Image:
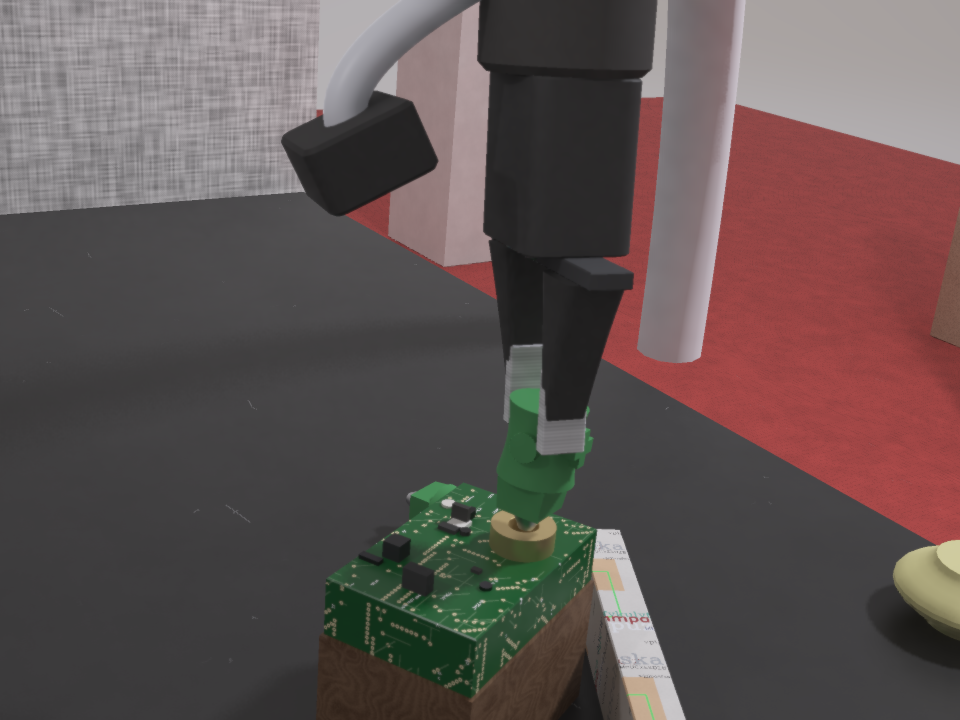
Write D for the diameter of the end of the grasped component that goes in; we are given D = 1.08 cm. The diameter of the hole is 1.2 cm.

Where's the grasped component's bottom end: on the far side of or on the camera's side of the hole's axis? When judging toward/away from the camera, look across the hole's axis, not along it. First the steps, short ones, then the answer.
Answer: Leading end at x=525, y=527, hole at x=523, y=524
Gap along the axis ≈ 3.1 mm
Pushed straight in, it lands at x=524, y=534
Its miss has a component of 10.1 px towards the camera
Scale that way ≈ 1.29 px/mm
Offset = 10.1 / 1.29 = 7.8 mm
Answer: camera's side
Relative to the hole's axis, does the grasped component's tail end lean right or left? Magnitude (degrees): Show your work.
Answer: Leading end at x=525, y=527
20 mm back along its center line: x=534, y=479
If it were straight, that would be at x=530, y=480
The difference has a component of 4.1 px right
At about 2.68 px/mm, that's 4.1 / 2.68 = 1.5 mm
Its tail end leans asin(1.5 / 20) = 4° that way, so its leading end points left
Answer: right, 4°
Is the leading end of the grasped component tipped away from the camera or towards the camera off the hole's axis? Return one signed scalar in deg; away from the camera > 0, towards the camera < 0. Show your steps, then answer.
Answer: If it were straight, the grasped component would be seen about 61° from end-on
It's seen about 65° from end-on
Its tail end leans 65 - 61 = 4° away from the camera, so its leading end points towards the camera
Answer: -4
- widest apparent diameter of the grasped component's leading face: 16 px
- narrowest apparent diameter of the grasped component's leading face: 7 px
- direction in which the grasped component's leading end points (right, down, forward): [-0.16, 0.94, 0.30]
